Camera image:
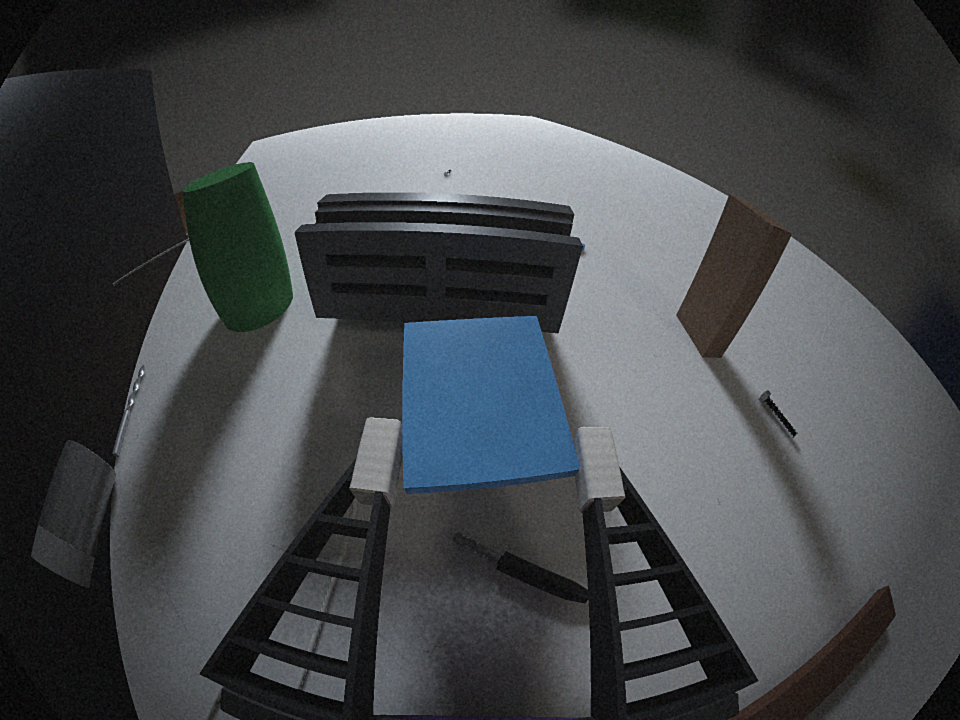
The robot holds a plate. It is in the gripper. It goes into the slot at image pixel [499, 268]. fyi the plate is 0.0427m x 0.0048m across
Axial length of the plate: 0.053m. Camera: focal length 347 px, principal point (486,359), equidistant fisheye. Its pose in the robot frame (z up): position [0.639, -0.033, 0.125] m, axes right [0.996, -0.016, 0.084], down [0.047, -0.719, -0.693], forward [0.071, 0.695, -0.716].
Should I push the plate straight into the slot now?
Not yet. Tilt the plate's back end 8° left and 6° towards the camera, pivoting on its leading end. Move the plate 9.7 mm right. Then push it straight in.
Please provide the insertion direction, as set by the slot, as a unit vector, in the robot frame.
[0.03, 1.00, 0.00]
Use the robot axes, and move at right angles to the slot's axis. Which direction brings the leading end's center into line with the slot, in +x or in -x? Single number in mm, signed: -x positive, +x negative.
-9.7
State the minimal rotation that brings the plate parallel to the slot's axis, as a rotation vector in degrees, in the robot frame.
[-6, 0, -9]
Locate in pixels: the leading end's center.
(471,323)
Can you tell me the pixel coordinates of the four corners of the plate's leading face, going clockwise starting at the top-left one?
(404,322), (536,315), (534,325), (406,332)
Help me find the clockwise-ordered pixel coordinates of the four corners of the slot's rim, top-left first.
(445,258), (554,267), (551,279), (445,270)
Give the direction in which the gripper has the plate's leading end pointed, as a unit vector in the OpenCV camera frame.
[-0.13, -0.79, 0.60]
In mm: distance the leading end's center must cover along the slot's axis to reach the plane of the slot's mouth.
35.3 mm
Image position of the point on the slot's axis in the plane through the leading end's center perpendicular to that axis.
(501,324)
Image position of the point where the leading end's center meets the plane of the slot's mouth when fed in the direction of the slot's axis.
(475,267)
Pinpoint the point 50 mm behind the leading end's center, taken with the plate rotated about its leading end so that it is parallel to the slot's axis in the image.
(461,465)
